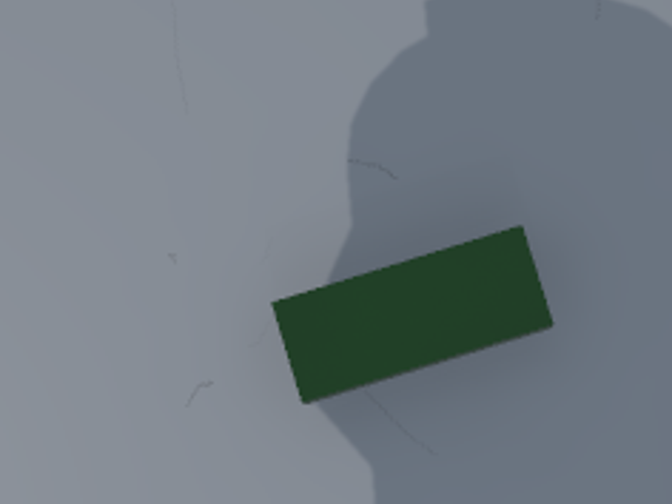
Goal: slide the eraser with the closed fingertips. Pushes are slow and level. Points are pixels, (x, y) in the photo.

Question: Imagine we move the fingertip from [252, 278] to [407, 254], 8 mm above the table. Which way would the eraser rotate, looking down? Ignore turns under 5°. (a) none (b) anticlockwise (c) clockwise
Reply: a
